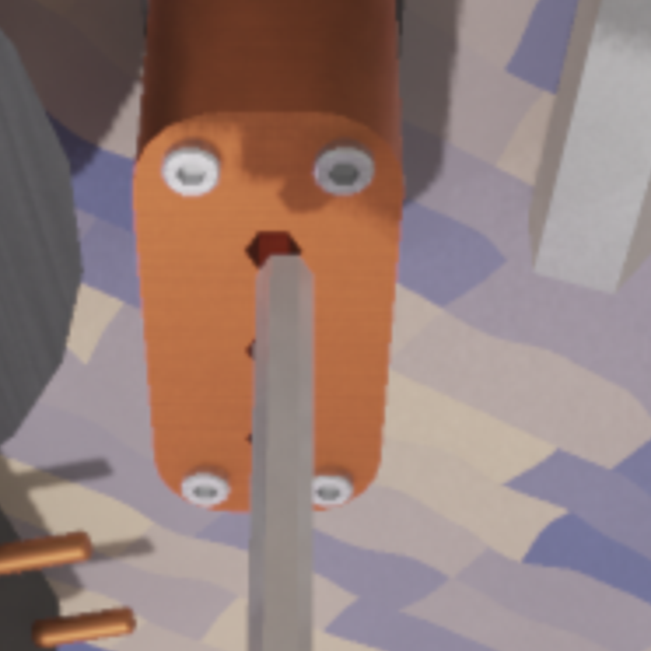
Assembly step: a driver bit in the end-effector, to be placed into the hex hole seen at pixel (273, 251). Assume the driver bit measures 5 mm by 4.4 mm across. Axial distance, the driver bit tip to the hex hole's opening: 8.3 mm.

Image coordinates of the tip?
(285, 272)
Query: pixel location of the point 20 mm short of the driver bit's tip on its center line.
(282, 443)
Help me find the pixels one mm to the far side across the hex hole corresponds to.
8.1
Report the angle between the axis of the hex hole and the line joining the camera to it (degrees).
42.5°
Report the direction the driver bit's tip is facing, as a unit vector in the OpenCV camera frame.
[0.04, -0.82, 0.57]
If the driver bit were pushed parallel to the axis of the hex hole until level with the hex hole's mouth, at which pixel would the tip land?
(285, 208)
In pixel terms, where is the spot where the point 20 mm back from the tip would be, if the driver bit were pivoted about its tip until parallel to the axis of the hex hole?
(282, 444)
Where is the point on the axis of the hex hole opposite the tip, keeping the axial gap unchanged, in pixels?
(272, 314)
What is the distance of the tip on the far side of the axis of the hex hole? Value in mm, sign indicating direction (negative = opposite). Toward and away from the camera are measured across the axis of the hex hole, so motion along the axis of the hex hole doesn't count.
-5
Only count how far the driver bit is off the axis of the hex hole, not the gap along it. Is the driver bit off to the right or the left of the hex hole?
It's off to the right.
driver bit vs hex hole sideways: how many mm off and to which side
1 mm, right
